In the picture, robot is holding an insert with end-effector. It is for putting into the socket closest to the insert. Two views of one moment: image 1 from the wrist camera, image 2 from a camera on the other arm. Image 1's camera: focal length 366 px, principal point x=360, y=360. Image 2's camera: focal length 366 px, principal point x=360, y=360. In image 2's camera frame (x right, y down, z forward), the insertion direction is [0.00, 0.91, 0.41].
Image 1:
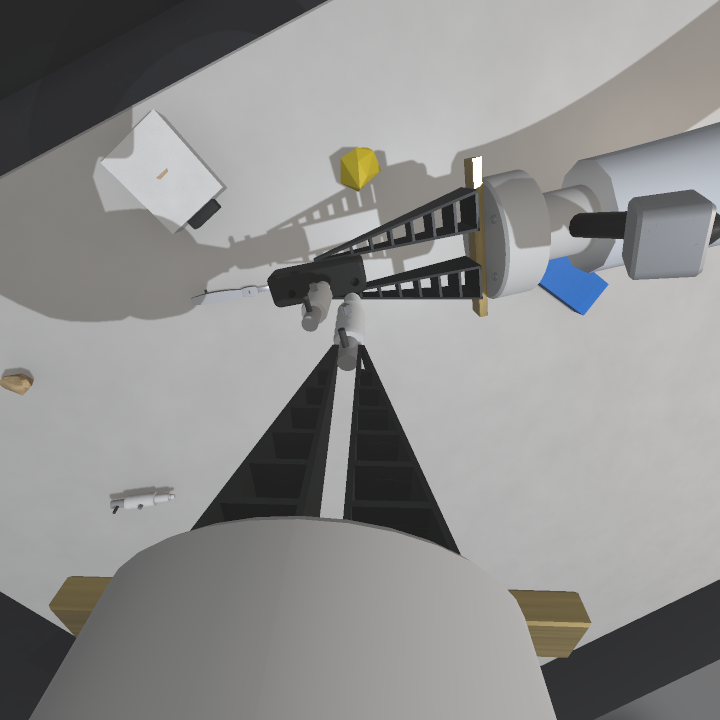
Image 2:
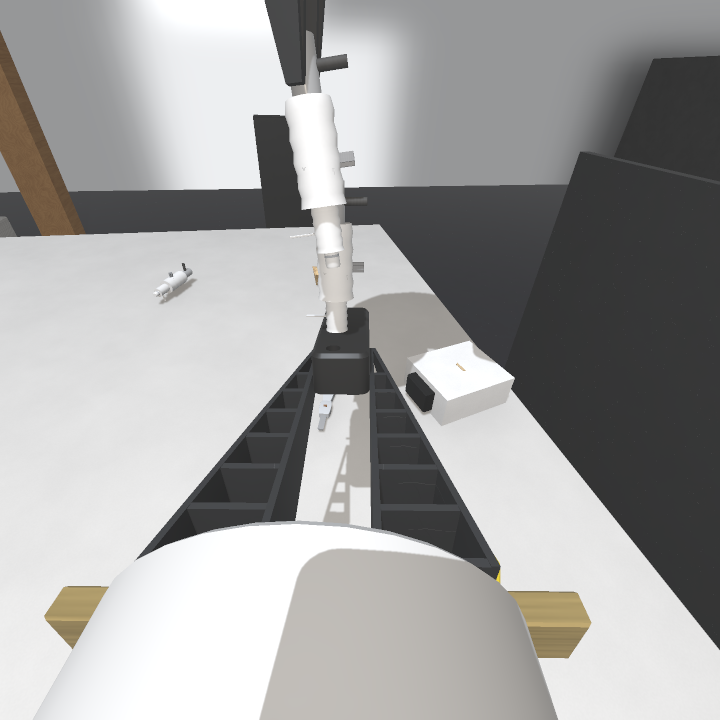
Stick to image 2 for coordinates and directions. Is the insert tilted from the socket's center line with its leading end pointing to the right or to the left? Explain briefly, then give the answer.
Leading end at x=333, y=267
30 mm back along its center line: x=318, y=166
If it were straight, that would be at x=330, y=165
The difference has a component of 12.2 px to the left
At about 3.34 px/mm, that's 12.2 / 3.34 = 3.7 mm
Its rear end leans asin(3.7 / 30) = 7° that way, so its leading end points to the right
So: Right

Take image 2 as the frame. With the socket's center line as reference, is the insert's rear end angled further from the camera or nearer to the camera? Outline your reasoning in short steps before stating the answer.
If it were straight, the insert would be seen about 80° from end-on
It's seen about 82° from end-on
Its rear end leans 82 - 80 = 2° further from the camera, so its leading end points nearer to the camera
So: Further
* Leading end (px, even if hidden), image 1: x=352, y=296
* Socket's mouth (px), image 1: x=354, y=281
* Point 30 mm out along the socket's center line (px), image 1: x=352, y=298
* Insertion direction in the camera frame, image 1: [0.03, -0.49, 0.87]
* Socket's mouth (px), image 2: x=333, y=348
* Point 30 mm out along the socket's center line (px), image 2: x=330, y=265
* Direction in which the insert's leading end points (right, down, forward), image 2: [0.13, 0.91, 0.39]
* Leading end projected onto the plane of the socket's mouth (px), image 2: x=336, y=348
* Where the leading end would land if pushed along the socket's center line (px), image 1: x=354, y=280
